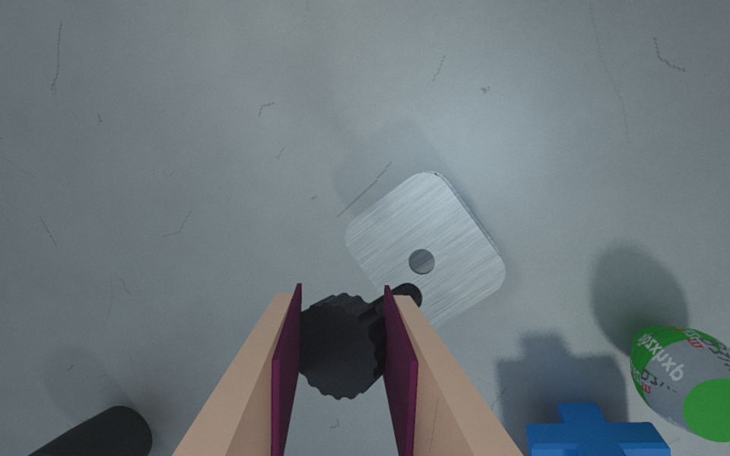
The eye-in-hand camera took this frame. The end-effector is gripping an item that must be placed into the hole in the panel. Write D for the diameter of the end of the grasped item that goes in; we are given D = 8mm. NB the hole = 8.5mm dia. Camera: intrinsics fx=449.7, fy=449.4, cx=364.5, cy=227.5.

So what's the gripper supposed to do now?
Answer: Swing the item's rear end 15° right, pivoting on its tip. Shift the item 1 mm right and 3 mm up in the image. Then slide it straight in.
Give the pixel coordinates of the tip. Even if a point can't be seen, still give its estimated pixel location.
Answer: [409, 296]
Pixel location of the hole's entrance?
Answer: [421, 261]
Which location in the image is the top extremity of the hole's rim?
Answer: [421, 248]
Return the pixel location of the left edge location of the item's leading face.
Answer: [395, 294]
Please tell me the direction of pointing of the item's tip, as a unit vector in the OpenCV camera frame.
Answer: [0.46, -0.13, 0.88]
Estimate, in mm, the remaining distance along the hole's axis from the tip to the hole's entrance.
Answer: Can't tell exactly when looking along the axis: about 14 to 30 mm. A look from the side would settle it.
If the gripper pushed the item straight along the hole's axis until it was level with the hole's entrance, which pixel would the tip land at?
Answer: [418, 272]
